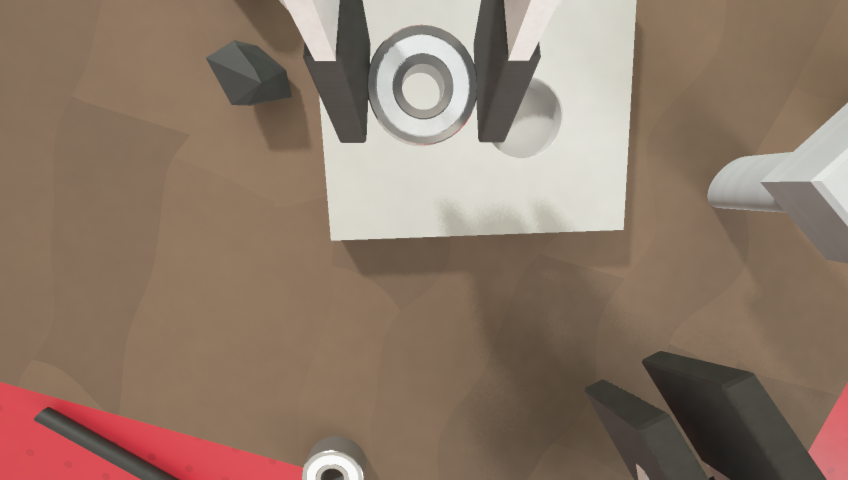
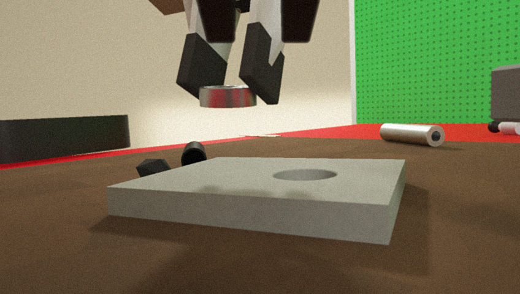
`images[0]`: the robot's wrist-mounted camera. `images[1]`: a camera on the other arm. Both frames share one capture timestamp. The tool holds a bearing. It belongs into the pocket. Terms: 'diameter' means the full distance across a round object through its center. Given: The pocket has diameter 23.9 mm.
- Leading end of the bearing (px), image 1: [420, 93]
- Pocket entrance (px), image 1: [523, 118]
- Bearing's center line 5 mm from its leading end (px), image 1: [422, 89]
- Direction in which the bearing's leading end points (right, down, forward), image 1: [-0.09, -0.23, 0.97]
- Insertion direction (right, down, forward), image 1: [0.00, -0.16, 0.99]
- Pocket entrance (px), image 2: [304, 174]
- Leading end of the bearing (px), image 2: [228, 105]
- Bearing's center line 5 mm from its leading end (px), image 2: [228, 93]
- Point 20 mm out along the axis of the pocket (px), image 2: [302, 121]
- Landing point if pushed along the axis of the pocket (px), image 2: [232, 171]
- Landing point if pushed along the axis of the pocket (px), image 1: [421, 117]
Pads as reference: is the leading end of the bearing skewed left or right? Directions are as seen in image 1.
Left
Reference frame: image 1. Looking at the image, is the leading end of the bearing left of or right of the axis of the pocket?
Left
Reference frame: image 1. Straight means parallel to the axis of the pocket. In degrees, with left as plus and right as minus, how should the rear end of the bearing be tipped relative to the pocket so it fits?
+5°
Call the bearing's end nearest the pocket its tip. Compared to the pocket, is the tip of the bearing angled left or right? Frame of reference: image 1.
Left.
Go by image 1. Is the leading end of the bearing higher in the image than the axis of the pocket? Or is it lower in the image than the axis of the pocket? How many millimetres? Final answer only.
Higher, 0.2 mm
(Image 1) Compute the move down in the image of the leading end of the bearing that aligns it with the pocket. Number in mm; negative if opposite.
0.2
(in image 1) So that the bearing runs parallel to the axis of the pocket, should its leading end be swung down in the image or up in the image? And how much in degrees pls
Down, 5°
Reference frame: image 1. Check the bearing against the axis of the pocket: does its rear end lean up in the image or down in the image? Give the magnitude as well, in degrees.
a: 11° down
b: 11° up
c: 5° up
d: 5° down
d
